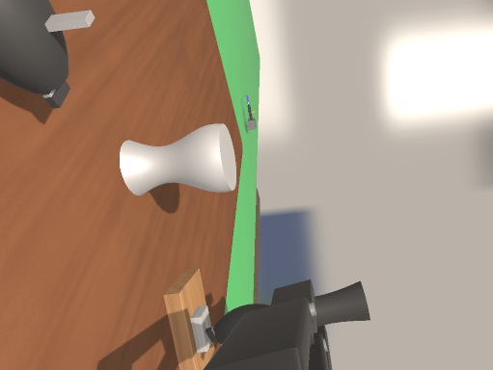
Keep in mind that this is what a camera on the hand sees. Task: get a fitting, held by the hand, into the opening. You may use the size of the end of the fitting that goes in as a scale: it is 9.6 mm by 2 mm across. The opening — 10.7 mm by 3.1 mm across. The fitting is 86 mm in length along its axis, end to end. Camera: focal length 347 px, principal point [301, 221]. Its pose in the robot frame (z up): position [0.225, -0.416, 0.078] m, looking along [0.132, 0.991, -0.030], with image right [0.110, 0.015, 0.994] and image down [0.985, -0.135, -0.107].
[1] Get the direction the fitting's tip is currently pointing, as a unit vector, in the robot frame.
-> [0.13, 0.02, -0.99]

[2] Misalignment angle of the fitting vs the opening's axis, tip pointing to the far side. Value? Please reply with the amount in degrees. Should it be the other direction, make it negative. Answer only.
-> 4

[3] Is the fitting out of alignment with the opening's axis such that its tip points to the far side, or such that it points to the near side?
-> Far side

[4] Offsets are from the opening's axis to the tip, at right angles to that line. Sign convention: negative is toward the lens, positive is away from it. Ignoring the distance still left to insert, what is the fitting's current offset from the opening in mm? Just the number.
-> -3

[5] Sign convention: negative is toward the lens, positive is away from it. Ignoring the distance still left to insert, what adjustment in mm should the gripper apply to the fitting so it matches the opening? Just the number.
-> 3

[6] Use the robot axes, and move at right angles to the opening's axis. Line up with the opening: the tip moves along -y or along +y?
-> +y

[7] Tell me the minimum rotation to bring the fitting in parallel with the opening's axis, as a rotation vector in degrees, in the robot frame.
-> [-1, 8, 0]

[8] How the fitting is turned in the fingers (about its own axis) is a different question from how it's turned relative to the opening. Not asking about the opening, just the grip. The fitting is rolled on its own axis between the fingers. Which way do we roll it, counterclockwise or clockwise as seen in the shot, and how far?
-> Clockwise, 21°

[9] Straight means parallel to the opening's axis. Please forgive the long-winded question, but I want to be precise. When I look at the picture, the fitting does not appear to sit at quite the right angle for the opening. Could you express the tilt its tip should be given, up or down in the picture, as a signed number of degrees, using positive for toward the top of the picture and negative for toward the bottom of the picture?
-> +7°

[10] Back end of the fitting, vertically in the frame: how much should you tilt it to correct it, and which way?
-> 7°, down

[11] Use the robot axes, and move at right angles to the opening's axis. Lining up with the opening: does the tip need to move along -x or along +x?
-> -x

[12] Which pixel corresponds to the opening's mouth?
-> [207, 328]

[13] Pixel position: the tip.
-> [208, 335]

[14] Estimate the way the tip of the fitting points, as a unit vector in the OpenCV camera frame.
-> [-0.97, 0.23, 0.06]

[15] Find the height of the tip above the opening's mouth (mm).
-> 2 mm

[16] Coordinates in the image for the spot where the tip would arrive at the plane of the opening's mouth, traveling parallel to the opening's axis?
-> [205, 335]

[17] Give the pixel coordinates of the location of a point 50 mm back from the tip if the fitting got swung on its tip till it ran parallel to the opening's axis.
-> [300, 326]
